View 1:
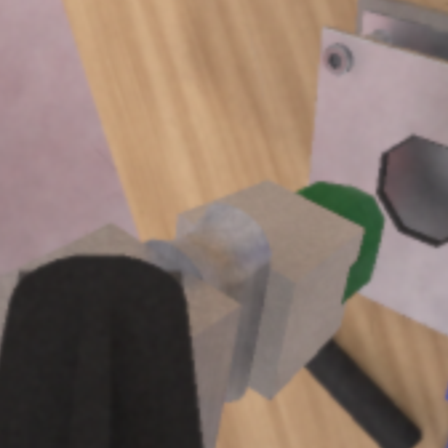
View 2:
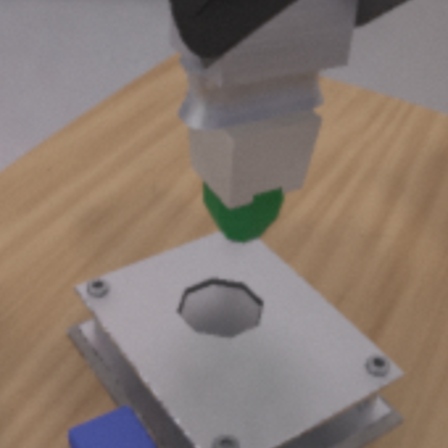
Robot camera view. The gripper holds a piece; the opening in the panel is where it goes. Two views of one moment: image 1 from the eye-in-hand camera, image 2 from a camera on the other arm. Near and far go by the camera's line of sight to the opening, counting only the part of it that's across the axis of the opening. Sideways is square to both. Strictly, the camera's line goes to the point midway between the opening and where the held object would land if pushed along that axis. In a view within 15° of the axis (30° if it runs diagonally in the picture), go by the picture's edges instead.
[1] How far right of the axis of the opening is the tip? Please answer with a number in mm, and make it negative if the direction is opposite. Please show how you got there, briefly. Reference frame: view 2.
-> Tip at (240, 229), opening at (220, 306)
Gap along the axis ≈ 25.1 mm
Pushed straight in, it lands at (235, 298)
Its miss has a component of 13.5 px right
Scale that way ≈ 3.51 px/mm
Offset = 13.5 / 3.51 = 3.8 mm
Final answer: +3.8
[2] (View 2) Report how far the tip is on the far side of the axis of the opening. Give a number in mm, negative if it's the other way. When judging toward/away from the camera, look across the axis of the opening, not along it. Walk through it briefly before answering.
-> View 2: tip at (240, 229), opening at (220, 306)
View 1: tip at (357, 216), opening at (425, 192)
Let g be the gap along the axis, d the offset away from view 2's camera, and s the offset to the right in view 2
s ≈ 3.8 mm
In view 2 it looks 20.8 mm out along the axis: 0.73 g + 0.68 d - 0.01 s = 20.8
In view 1 it looks -3.8 mm across the axis (down is positive): -1.0 d - 0.02 s = -3.8
Solving: g = 25.1 mm, d = 3.7 mm
Final answer: +3.7
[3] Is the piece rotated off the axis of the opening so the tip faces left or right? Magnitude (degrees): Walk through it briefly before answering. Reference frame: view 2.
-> Tip at (240, 229)
50 mm back along its center line: (258, 56)
If it were straight, that would be at (253, 53)
The difference has a component of 4.7 px right
At about 4.47 px/mm, that's 4.7 / 4.47 = 1.1 mm
Its rear end leans asin(1.1 / 50) = 1° that way, so its tip points left
Final answer: 1° left
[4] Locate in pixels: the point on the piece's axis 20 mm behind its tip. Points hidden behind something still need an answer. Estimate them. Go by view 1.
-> (292, 262)
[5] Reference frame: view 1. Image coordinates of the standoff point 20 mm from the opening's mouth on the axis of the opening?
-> (372, 231)
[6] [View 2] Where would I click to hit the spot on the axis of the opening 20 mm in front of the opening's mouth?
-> (224, 251)
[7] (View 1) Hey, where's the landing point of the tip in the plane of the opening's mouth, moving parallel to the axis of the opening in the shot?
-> (426, 168)
